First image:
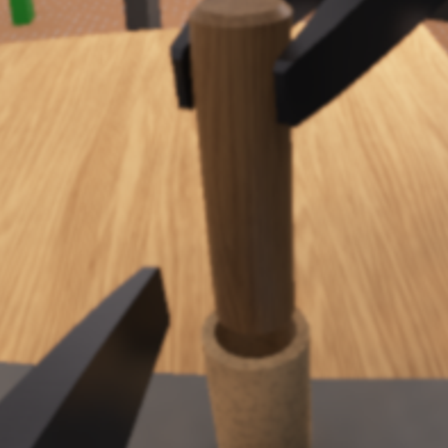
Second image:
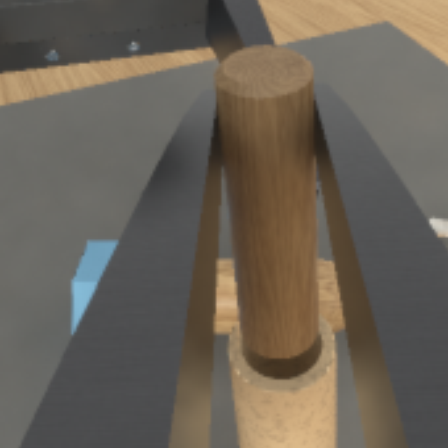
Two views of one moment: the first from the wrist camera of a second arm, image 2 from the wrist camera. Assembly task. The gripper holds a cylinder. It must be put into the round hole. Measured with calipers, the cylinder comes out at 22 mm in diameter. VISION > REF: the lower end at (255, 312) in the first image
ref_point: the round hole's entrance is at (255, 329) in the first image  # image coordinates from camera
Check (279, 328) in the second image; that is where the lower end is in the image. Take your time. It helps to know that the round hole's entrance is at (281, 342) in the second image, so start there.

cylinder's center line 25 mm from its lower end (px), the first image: (250, 236)
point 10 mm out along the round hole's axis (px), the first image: (253, 302)
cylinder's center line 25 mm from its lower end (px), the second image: (275, 263)
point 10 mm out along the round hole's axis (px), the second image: (280, 318)
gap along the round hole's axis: 0.0062 m
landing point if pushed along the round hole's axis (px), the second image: (280, 343)
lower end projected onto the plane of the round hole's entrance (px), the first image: (256, 329)
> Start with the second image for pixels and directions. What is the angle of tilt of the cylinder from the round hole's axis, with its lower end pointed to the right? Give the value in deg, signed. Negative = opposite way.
0
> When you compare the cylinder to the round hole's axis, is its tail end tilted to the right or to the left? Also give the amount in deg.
0 degrees
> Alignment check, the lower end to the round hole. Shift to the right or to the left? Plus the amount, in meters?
0.0003 m right
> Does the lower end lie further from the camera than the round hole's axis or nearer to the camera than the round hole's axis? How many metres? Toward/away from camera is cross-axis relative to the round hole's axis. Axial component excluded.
0.0004 m nearer
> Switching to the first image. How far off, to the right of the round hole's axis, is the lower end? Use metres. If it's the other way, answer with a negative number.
0.0004
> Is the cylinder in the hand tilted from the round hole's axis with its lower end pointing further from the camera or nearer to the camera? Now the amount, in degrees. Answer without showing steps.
0 degrees
